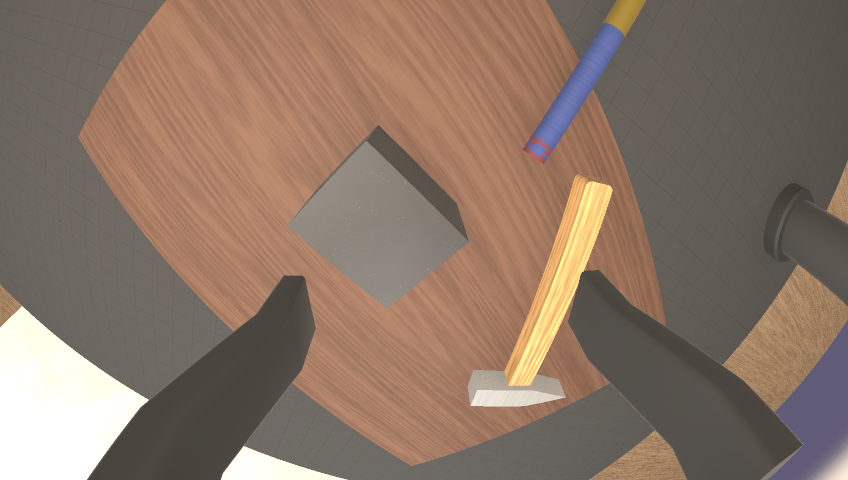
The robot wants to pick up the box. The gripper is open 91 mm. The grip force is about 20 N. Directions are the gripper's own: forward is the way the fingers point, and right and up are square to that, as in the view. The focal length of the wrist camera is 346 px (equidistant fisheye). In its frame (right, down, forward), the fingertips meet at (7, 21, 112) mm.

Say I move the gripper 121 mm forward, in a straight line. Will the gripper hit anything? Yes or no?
Yes

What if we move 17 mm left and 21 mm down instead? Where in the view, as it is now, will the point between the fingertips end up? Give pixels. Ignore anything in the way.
(397, 352)

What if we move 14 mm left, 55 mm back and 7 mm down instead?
(401, 473)

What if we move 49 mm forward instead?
(437, 239)

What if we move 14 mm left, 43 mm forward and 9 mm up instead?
(406, 227)
